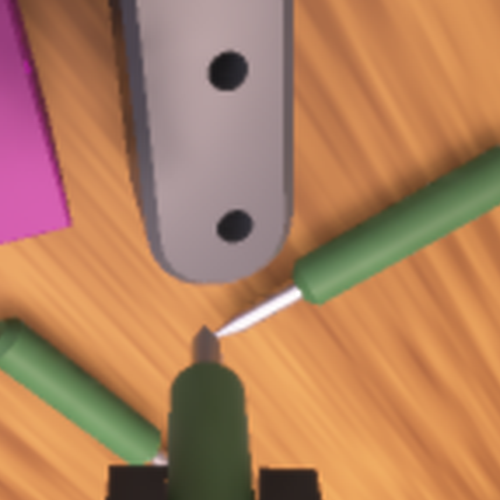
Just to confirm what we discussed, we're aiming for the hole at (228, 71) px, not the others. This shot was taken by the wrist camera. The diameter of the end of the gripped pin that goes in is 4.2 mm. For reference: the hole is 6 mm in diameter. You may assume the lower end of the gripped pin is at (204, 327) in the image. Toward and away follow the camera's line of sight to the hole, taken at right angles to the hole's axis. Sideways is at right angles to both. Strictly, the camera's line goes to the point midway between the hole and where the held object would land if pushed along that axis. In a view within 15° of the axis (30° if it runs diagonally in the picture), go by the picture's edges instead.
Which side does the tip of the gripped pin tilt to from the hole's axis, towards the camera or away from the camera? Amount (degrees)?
Away, 15°

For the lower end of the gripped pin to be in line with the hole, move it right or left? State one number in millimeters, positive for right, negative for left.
16.0

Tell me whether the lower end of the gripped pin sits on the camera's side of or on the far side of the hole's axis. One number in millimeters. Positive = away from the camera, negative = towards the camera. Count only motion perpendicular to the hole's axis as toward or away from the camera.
19.4

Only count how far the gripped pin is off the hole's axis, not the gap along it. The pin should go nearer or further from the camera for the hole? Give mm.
Nearer, 19.4 mm.

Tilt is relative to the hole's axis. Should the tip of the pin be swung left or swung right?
It should be swung left.

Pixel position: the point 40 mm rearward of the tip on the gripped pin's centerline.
(209, 474)

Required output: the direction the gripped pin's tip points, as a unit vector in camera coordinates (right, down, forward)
[0.02, -0.55, 0.83]

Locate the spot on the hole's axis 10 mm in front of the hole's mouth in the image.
(243, 103)

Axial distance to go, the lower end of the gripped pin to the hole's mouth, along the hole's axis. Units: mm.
27.8 mm

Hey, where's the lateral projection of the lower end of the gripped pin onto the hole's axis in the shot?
(273, 168)

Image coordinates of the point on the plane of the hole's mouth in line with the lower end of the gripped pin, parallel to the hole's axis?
(170, 222)
